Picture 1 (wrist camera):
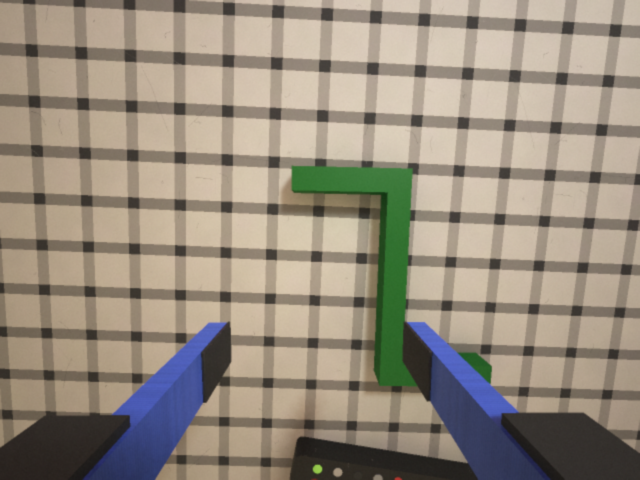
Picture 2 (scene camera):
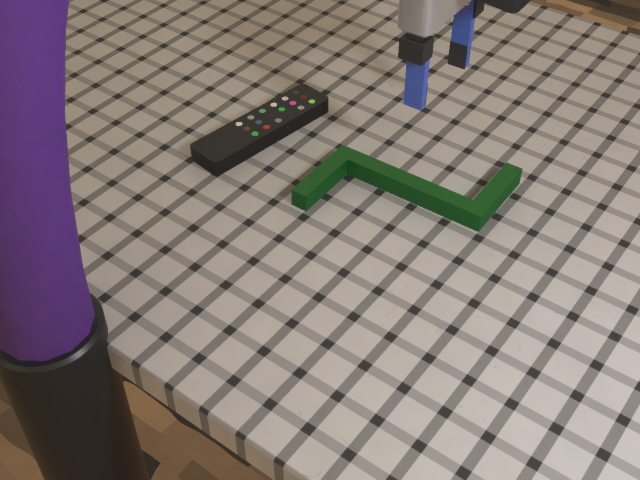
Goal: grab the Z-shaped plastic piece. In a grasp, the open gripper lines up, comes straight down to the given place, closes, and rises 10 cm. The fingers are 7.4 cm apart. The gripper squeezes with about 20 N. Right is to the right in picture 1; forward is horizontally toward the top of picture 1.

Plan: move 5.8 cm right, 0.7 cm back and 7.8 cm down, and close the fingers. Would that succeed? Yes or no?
Yes

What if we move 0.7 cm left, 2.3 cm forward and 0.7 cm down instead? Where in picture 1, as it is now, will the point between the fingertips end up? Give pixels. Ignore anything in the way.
(302, 283)

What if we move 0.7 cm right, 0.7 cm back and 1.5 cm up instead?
(335, 380)

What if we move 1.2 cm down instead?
(317, 328)

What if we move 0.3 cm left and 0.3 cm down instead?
(310, 338)

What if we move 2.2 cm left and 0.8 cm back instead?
(266, 359)

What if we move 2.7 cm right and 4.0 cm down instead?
(362, 307)

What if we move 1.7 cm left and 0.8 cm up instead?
(274, 351)

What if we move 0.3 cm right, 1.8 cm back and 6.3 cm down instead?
(322, 320)
